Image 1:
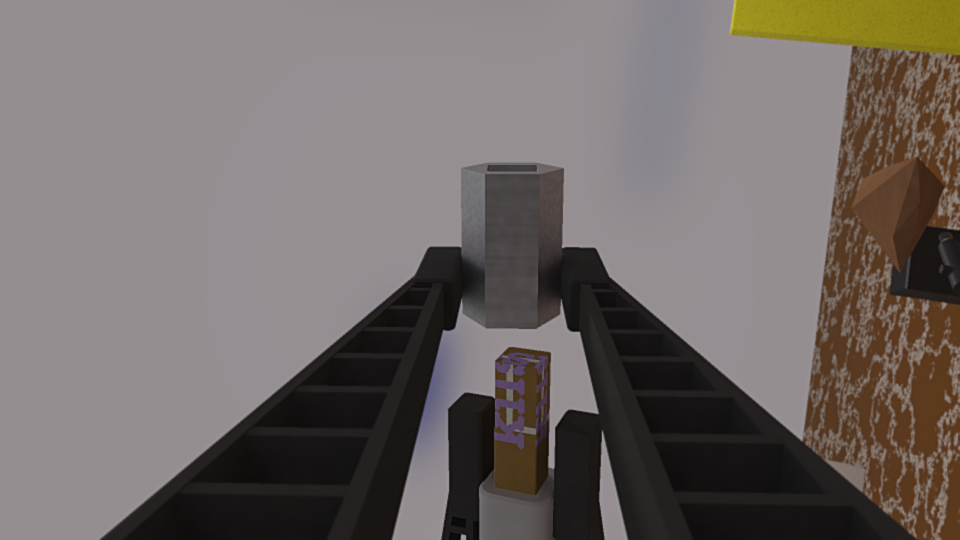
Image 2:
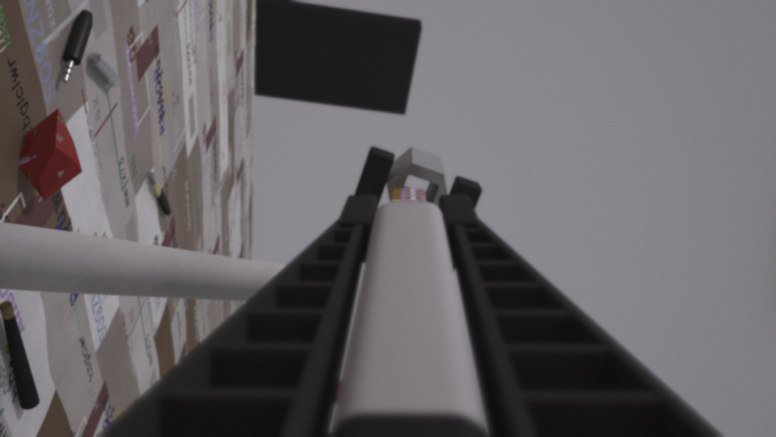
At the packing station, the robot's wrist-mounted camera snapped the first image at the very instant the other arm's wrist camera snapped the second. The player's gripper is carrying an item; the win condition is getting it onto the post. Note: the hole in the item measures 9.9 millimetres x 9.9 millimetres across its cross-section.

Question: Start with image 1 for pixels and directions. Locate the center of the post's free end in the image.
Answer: (523, 356)

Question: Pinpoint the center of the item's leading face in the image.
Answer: (511, 315)

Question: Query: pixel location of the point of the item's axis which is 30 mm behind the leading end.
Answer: (512, 170)

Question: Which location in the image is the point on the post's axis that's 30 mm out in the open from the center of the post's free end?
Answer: (524, 215)

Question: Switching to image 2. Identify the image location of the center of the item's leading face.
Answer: (418, 195)

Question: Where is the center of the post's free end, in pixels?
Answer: (408, 204)

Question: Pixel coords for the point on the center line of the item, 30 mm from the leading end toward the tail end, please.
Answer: (417, 175)

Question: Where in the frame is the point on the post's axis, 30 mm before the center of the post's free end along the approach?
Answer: (408, 182)

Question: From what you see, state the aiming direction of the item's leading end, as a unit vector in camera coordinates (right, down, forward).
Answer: [-0.03, 0.27, -0.96]

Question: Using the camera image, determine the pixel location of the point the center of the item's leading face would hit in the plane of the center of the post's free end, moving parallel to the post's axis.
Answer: (418, 202)

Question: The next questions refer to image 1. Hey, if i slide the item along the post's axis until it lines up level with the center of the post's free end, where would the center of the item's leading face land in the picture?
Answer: (511, 353)

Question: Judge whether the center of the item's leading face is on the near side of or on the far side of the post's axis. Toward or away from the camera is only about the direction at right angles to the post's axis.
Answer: Far side

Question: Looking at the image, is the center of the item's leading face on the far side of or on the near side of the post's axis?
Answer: Far side

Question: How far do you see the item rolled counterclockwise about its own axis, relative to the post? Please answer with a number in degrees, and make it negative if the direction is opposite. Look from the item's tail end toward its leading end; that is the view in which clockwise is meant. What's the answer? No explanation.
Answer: 20

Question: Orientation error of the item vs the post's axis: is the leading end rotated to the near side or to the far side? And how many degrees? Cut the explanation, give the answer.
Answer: 0 degrees
